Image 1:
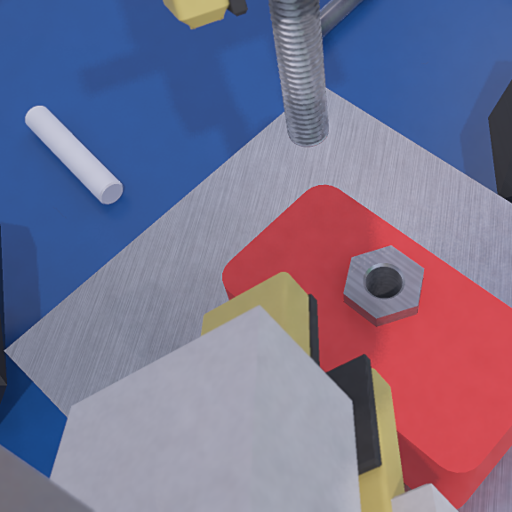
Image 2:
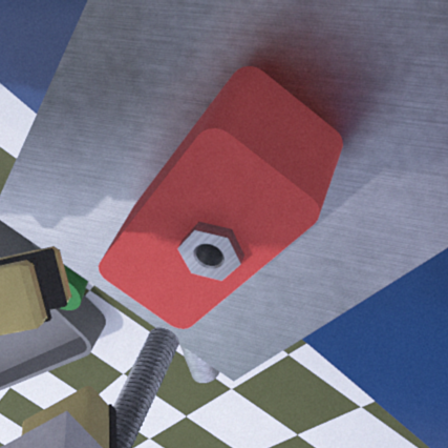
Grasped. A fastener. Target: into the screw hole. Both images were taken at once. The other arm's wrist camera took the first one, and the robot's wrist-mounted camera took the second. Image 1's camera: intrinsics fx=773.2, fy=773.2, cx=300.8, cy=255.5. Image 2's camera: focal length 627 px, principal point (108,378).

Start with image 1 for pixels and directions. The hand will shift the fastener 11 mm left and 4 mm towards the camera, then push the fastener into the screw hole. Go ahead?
Not yet. That move goes the wrong way. Shift the fastener 11 mm right and 4 mm towards the camera. Then slide it straight in.
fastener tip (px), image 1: (308,131)
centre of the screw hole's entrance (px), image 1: (384,280)
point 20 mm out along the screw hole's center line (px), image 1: (385,216)
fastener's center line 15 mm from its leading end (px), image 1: (299,52)
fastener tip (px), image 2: (164,338)
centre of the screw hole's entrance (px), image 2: (208,256)
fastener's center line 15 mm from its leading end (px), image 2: (134,401)
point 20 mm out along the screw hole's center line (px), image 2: (180,317)
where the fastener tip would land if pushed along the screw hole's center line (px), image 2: (221,218)
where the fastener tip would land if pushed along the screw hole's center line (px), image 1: (322,262)
